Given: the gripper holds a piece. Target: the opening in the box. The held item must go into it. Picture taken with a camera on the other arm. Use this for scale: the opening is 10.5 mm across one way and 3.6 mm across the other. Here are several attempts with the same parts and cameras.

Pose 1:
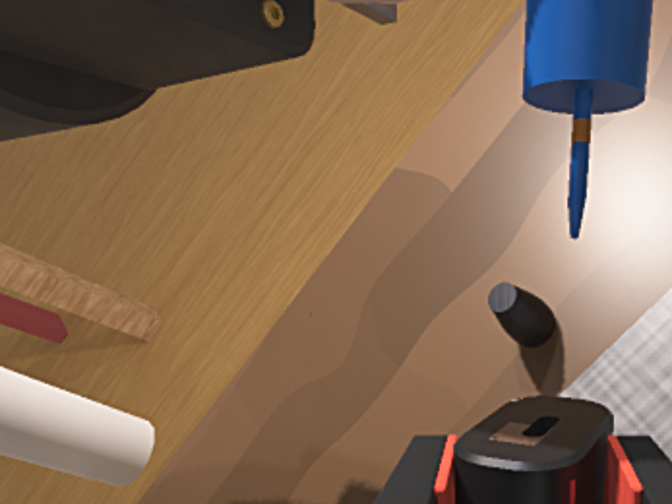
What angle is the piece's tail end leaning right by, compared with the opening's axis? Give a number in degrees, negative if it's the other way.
2

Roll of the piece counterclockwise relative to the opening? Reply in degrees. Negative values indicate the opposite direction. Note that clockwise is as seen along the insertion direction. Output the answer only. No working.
19
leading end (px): x=574, y=237
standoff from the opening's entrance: 29 mm

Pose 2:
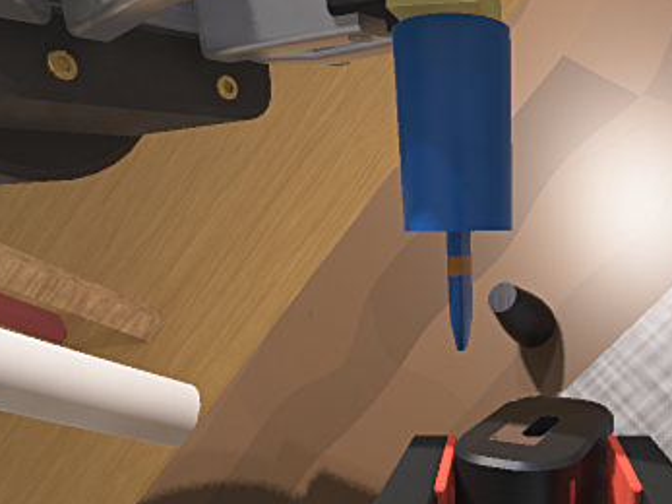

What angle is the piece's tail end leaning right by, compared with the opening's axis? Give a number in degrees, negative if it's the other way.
0

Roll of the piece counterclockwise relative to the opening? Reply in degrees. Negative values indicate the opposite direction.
15
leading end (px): x=462, y=348
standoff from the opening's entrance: 12 mm
